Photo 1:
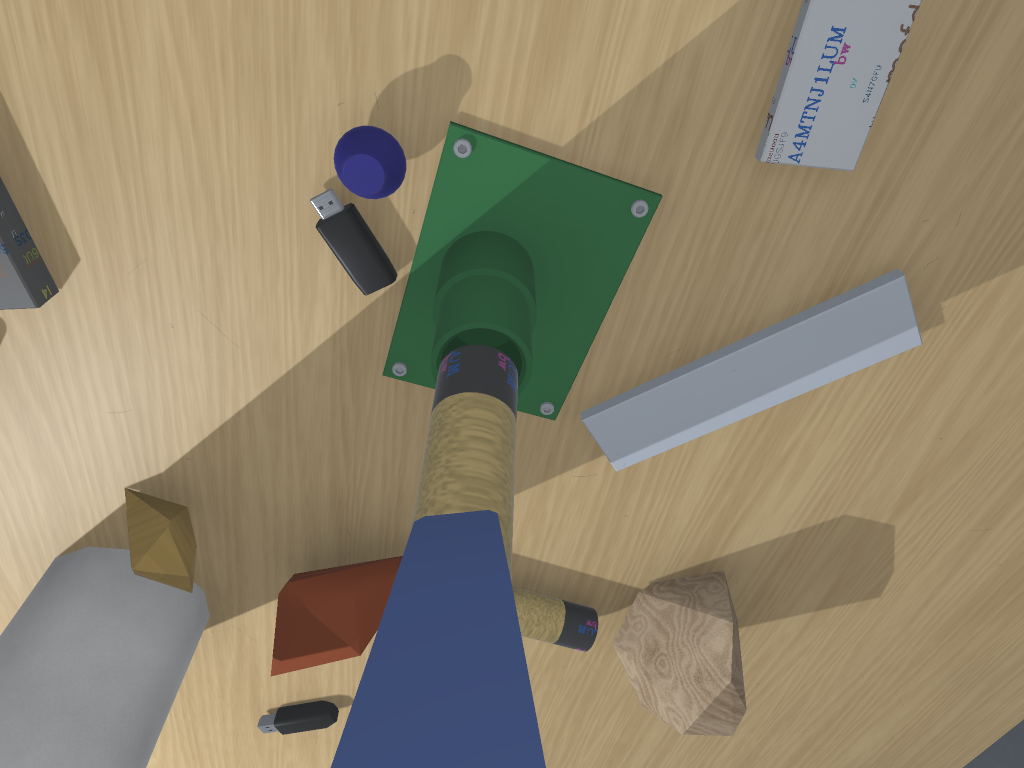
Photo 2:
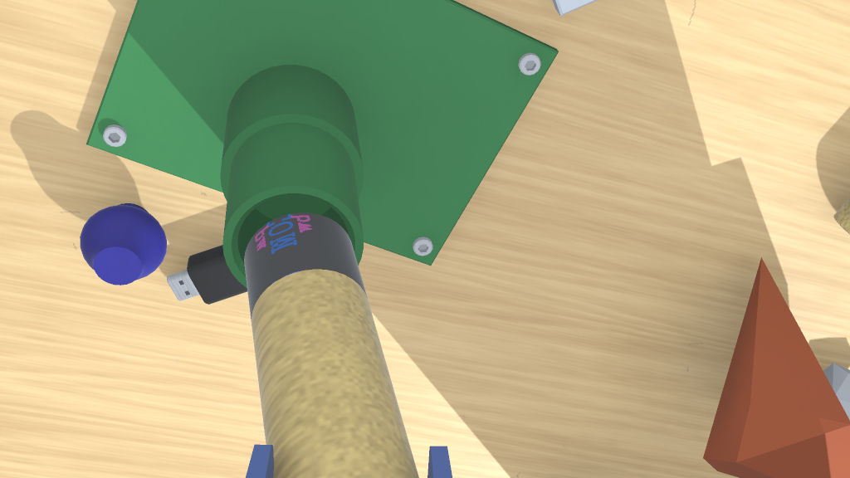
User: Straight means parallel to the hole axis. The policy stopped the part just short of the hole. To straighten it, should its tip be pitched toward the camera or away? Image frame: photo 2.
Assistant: Its tip should be pitched away from the camera.
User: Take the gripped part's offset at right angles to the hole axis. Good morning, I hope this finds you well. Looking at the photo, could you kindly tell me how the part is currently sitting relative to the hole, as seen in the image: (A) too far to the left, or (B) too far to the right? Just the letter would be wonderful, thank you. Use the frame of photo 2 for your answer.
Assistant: B
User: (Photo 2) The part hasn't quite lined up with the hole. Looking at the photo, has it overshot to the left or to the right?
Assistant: It has overshot to the right.
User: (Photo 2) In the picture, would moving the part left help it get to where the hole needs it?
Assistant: Yes
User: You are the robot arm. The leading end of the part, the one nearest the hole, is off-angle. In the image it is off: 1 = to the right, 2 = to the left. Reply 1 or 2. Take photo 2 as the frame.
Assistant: 2
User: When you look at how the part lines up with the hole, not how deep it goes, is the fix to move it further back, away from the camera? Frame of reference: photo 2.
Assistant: No
